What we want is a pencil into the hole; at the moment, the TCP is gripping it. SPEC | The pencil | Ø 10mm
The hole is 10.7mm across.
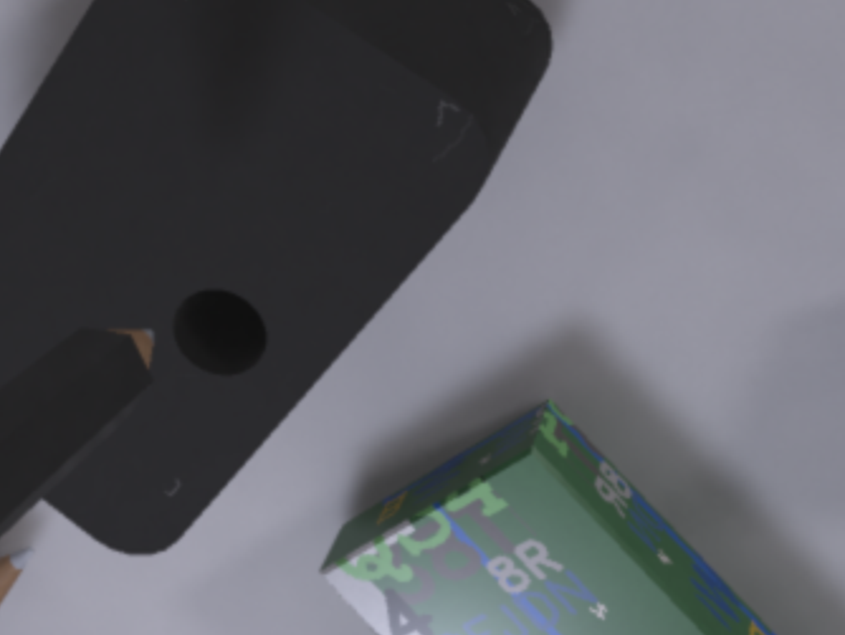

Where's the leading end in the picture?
[148, 334]

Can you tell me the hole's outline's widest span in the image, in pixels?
97 px

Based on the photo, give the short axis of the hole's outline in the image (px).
82 px

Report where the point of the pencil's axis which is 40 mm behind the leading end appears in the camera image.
[8, 453]

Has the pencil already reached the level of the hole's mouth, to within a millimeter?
no

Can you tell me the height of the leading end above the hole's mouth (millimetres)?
16.5 mm

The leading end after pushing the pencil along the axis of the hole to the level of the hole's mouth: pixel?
[197, 276]

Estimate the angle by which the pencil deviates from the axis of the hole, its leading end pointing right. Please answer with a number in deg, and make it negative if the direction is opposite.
0

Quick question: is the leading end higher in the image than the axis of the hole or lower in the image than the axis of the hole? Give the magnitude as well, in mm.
higher, 6.3 mm

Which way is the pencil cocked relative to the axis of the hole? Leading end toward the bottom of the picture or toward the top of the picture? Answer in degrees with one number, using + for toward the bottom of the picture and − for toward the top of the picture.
9

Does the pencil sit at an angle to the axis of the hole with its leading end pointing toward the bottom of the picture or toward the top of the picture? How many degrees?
down, 9°
